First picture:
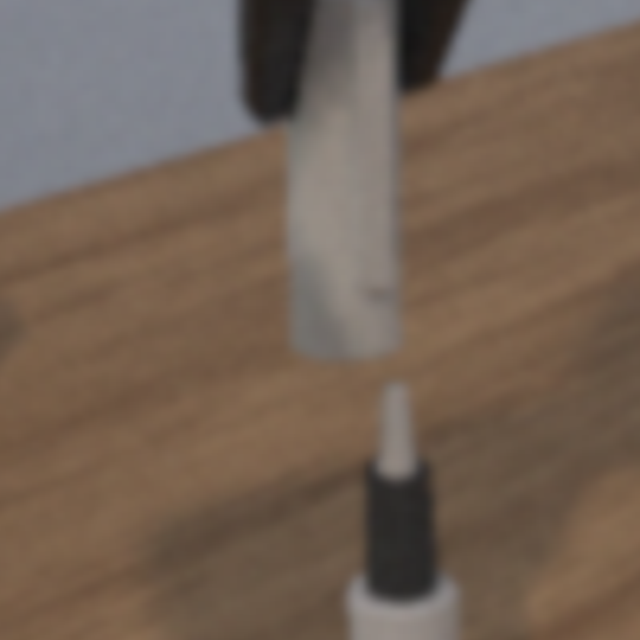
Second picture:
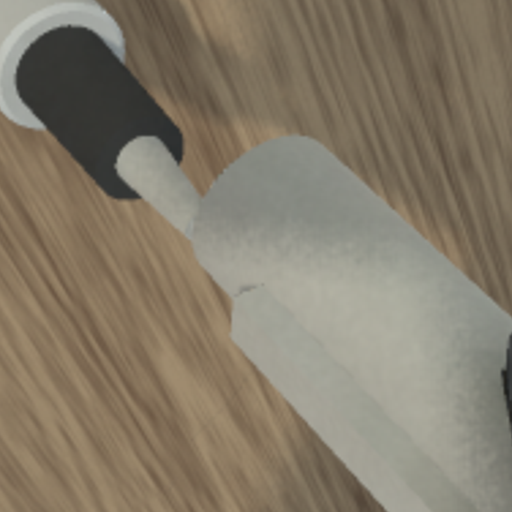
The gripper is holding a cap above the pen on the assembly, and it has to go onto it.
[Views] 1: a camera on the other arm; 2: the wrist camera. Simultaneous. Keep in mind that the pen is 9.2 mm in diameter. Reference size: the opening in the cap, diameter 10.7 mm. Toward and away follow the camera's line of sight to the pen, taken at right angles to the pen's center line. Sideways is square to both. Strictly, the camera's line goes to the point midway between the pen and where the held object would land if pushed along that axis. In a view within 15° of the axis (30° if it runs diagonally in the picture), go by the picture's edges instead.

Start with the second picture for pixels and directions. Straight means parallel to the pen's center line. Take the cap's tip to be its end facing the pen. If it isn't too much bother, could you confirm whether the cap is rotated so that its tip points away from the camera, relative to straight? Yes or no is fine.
No

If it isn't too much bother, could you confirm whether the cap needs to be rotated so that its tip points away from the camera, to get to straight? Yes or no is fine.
Yes

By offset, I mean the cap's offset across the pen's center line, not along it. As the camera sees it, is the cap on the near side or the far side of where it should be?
the near side

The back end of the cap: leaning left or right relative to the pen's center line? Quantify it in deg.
2° right
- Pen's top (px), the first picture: (394, 387)
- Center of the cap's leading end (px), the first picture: (346, 346)
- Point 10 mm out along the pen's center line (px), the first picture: (391, 308)
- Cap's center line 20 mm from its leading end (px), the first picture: (343, 182)
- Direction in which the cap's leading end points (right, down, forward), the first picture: [0.02, 0.97, 0.24]
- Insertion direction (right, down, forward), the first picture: [0.05, 0.95, 0.32]
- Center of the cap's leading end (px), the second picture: (262, 205)
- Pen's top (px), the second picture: (200, 227)
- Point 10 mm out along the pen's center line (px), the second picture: (263, 298)
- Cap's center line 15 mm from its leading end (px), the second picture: (380, 322)
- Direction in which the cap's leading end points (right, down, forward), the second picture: [-0.58, -0.53, 0.61]
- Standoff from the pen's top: 5 mm
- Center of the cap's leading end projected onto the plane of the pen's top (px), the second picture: (228, 169)
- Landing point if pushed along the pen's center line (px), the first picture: (349, 388)

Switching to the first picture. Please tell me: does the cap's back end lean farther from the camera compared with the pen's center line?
Yes
